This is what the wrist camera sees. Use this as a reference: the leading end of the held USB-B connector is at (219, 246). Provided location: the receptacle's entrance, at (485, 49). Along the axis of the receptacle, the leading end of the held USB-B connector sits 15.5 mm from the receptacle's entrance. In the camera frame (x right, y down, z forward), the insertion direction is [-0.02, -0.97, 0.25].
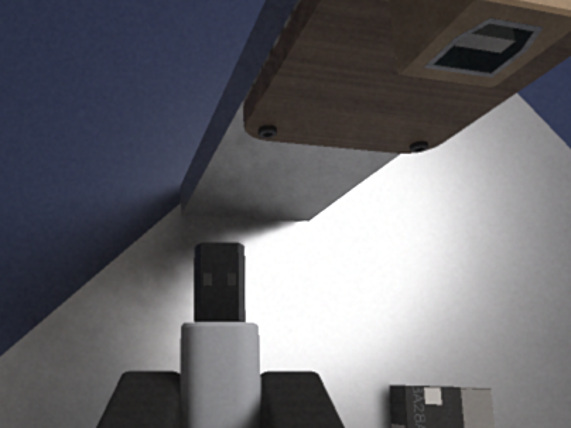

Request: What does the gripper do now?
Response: Tilt the held USB-B connector's tail end 2 degrees right and 5 degrees closer to the camera, pivoting on its tip. Turn it 14 degrees clockwise, as seen from its tail end. Shift the held USB-B connector 36.3 mm right and 18.2 mm closer to the camera. Then guide it straight in.
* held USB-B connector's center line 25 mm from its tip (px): (220, 411)
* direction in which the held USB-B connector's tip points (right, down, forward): [0.00, -0.99, 0.16]
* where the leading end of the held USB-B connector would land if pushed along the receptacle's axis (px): (217, 155)
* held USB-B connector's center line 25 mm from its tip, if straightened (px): (223, 412)
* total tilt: 5 degrees
